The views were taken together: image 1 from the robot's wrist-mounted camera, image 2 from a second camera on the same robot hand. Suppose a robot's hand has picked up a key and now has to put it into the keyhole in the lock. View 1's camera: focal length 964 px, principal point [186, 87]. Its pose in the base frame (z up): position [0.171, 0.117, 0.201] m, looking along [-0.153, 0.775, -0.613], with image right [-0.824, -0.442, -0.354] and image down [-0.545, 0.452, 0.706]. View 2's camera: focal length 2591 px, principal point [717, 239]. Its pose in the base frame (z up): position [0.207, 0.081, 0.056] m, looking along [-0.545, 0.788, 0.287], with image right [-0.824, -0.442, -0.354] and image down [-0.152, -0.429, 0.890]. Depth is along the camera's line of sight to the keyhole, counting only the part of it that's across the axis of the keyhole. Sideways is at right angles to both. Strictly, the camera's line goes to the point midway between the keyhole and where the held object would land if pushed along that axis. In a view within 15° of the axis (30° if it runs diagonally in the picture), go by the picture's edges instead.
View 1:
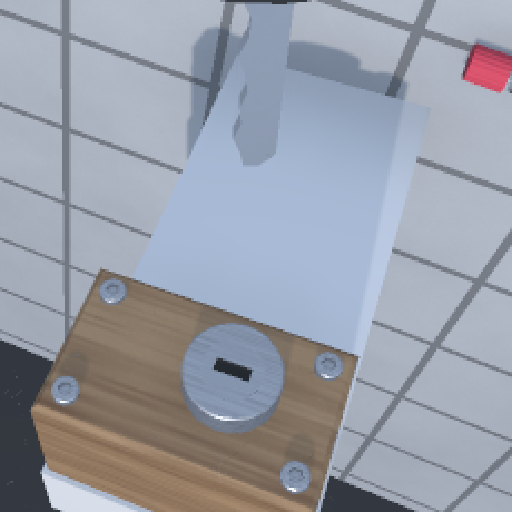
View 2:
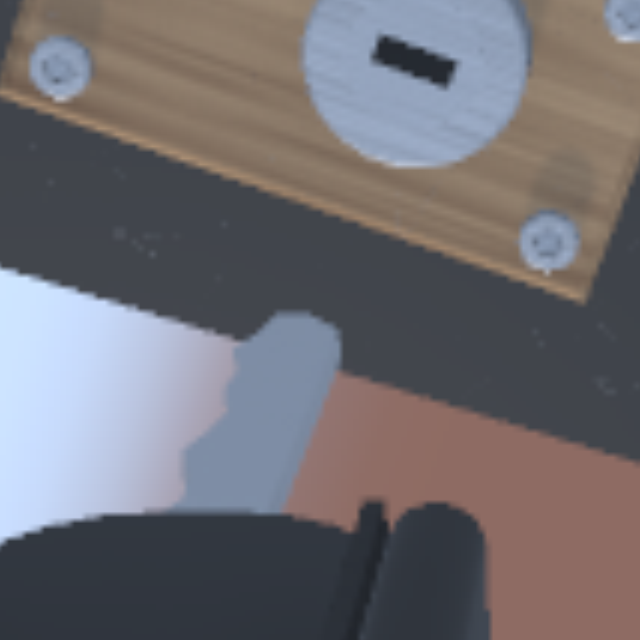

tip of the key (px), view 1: [250, 160]
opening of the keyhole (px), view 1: [232, 369]
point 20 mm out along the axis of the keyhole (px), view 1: [237, 322]
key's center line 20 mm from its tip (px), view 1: [258, 67]
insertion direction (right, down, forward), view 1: [0.00, 0.65, 0.76]
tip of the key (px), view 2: [293, 329]
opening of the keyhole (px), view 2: [414, 61]
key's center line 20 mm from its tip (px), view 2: [241, 446]
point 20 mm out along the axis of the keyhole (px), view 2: [388, 118]
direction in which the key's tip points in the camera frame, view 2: [0.00, -0.31, 0.95]
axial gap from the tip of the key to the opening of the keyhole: 70.9 mm
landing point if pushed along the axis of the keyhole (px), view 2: [411, 66]
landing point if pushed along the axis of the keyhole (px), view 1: [231, 372]

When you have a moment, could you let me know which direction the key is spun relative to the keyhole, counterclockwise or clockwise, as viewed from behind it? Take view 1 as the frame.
Counterclockwise

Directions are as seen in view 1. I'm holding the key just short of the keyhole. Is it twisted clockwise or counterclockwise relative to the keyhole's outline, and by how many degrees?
Counterclockwise, 21 degrees.

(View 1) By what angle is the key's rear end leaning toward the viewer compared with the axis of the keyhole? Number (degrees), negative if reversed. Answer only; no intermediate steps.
0
